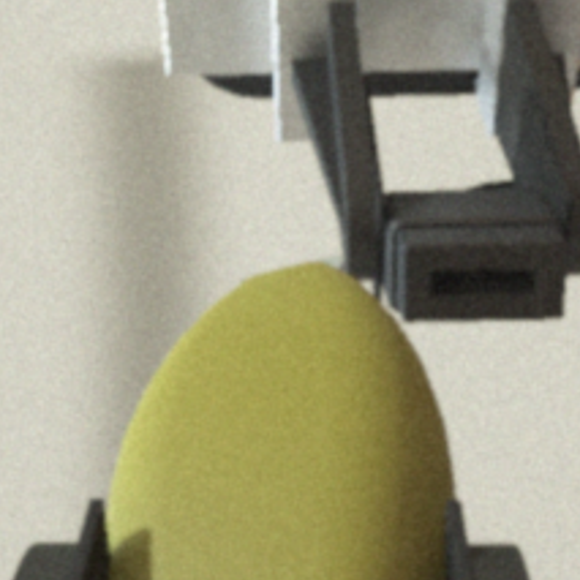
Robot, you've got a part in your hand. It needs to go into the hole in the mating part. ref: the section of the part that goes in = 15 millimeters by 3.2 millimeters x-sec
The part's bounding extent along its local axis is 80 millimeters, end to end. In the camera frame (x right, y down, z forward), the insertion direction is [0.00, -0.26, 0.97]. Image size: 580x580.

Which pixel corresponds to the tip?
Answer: (293, 275)

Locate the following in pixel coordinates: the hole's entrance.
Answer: (484, 283)

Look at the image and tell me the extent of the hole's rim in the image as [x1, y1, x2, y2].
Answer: [432, 270, 537, 295]

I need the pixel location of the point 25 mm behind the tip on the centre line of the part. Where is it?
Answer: (287, 379)

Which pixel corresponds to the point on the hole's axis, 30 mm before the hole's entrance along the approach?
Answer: (530, 372)

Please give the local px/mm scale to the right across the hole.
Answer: 6.8

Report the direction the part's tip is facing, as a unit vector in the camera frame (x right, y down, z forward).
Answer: [0.03, -0.42, 0.91]

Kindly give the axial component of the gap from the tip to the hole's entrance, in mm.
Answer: 2.5

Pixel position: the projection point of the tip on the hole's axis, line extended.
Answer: (487, 289)

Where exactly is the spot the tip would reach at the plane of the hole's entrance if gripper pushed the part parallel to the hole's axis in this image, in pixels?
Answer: (292, 269)

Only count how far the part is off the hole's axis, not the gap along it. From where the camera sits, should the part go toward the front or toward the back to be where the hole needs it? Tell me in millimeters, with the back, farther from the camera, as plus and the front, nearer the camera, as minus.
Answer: +9.6 mm

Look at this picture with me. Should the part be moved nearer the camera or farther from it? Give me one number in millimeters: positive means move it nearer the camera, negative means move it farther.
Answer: -9.6 mm

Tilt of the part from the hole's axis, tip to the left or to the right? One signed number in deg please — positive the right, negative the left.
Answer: +4

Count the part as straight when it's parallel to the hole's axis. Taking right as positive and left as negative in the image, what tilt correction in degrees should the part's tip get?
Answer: -4°

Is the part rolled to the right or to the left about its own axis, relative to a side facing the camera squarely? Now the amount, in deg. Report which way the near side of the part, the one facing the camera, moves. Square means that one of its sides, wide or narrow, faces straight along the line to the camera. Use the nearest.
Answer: 19° left

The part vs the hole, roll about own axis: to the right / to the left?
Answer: left

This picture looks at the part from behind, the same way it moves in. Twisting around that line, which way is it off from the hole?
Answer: Counterclockwise.

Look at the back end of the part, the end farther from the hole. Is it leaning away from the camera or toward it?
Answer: Away
